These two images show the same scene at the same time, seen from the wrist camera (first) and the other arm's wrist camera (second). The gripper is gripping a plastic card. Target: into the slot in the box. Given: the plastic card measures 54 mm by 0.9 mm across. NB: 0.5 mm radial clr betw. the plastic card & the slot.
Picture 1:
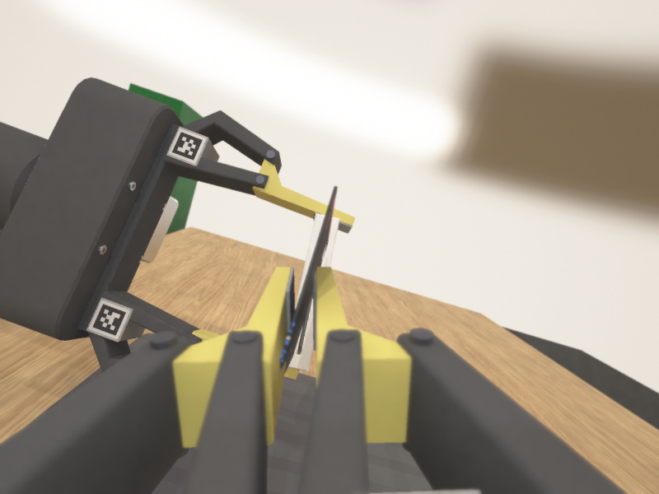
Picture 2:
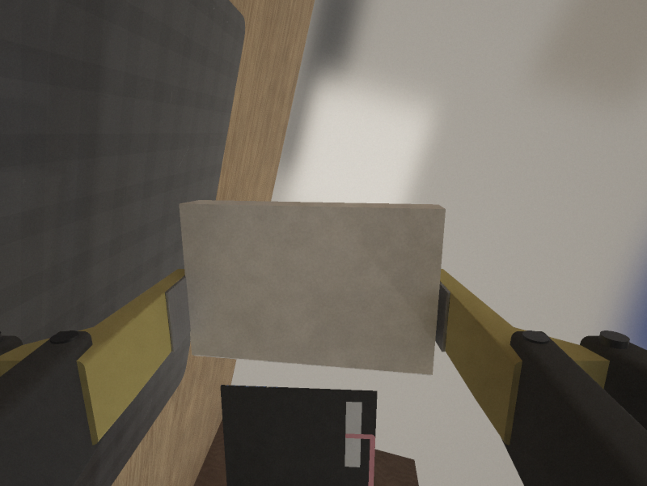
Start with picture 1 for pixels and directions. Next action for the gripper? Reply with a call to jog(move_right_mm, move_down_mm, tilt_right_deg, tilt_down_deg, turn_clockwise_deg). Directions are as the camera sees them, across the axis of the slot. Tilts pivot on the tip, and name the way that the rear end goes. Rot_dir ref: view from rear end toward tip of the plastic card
jog(0.0, 0.0, 0, 0, -5)
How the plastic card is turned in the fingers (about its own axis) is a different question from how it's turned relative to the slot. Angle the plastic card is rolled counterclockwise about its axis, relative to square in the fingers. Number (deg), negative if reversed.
-18
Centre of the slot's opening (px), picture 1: (310, 298)
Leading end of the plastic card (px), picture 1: (310, 298)
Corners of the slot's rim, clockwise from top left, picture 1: (319, 245), (323, 246), (300, 354), (296, 353)
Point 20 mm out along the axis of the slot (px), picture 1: (309, 298)
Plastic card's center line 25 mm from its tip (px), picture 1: (308, 297)
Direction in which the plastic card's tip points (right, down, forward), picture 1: [-0.03, 0.13, 0.99]
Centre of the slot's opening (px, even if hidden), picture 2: (297, 355)
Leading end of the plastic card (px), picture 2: (298, 388)
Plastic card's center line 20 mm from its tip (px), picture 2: (298, 438)
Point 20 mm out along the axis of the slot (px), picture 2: (298, 407)
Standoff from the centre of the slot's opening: 12.5 mm
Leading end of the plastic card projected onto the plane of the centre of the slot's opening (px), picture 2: (297, 355)
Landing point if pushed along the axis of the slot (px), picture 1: (310, 298)
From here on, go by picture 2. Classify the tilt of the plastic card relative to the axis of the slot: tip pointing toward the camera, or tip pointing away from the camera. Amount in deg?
0°
